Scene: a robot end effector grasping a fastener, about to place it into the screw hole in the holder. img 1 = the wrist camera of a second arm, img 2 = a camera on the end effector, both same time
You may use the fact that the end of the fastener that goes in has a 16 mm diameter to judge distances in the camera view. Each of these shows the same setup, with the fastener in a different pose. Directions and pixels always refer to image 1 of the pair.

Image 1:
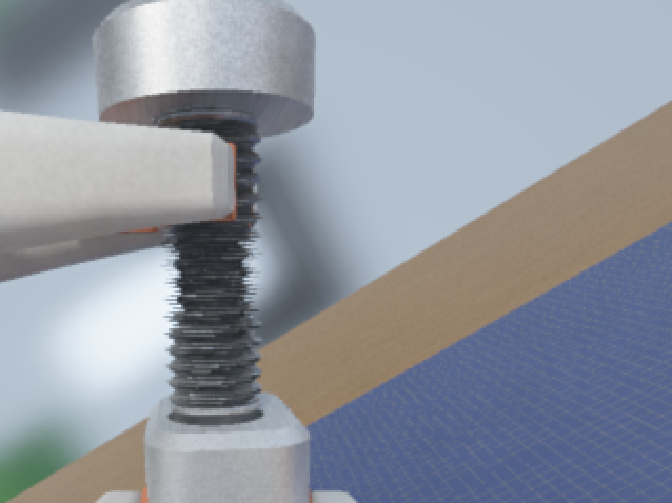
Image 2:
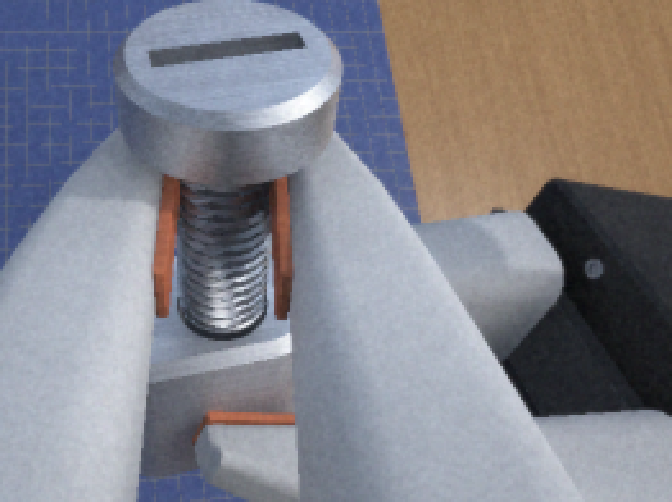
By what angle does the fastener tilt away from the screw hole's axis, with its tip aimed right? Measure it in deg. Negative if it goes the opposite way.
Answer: 0

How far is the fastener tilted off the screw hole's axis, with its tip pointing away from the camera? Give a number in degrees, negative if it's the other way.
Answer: 0

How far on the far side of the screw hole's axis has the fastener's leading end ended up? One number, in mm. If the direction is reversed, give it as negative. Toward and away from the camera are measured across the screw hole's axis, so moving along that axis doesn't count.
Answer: 0

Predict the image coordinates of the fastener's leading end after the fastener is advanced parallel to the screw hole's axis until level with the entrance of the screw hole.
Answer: (215, 414)

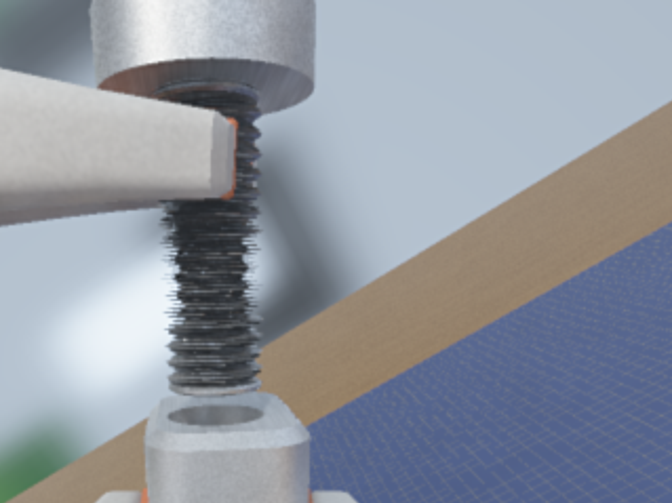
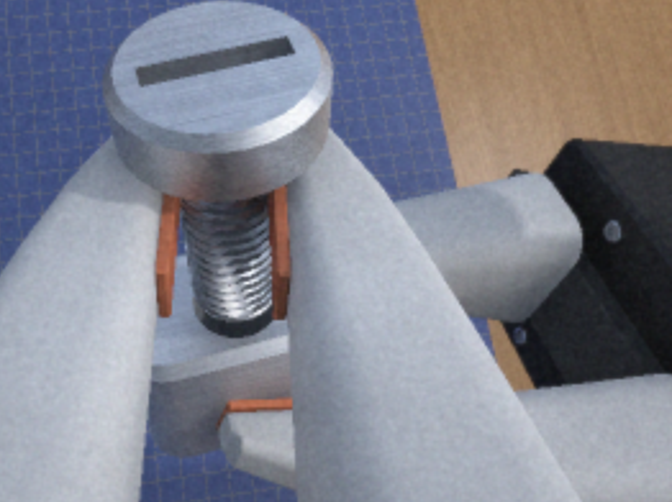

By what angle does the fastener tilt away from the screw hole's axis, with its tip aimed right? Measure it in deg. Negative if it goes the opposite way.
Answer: 0

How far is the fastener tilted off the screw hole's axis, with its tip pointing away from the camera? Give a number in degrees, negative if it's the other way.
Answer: 0

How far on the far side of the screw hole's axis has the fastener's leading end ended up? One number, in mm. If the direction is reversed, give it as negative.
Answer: 0

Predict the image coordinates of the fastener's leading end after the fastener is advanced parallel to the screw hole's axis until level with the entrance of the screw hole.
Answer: (215, 414)

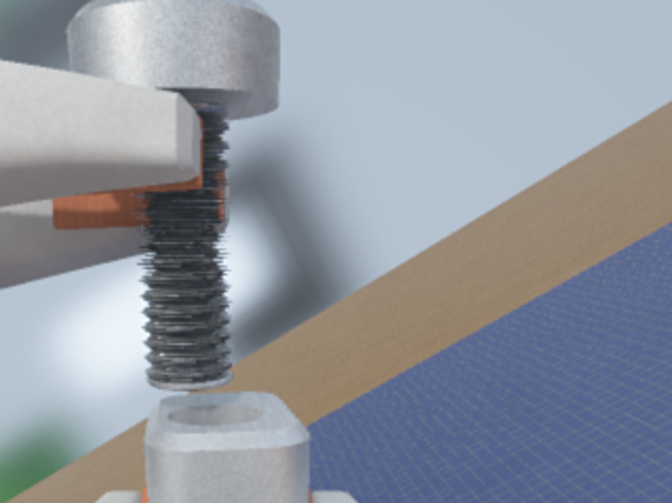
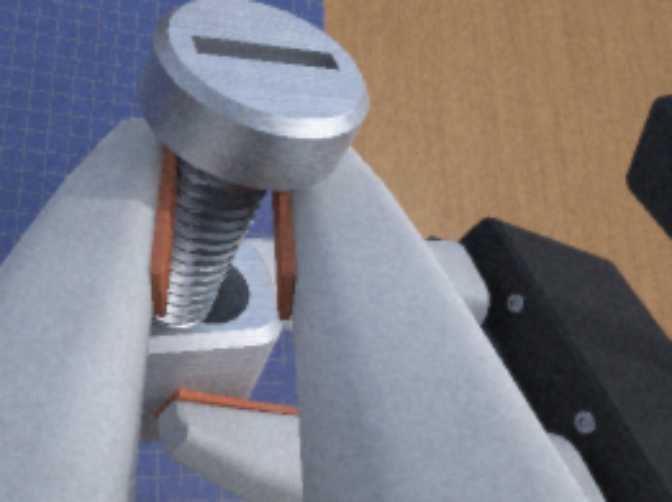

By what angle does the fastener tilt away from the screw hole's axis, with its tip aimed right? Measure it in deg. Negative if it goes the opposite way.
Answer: 0

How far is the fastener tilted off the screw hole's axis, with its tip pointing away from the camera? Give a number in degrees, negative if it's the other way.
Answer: 4

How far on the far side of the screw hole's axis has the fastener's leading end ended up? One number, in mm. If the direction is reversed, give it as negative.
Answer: 9

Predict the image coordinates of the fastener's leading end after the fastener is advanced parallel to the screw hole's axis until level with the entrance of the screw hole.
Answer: (190, 404)
